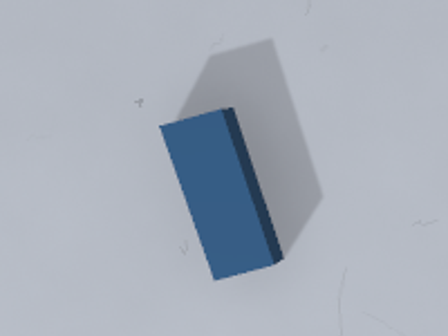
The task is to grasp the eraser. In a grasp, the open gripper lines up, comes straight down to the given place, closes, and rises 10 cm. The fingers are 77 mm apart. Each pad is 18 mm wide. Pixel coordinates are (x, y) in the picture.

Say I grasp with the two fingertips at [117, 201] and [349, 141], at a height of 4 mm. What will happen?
It's held firmly, and lifts cleanly.
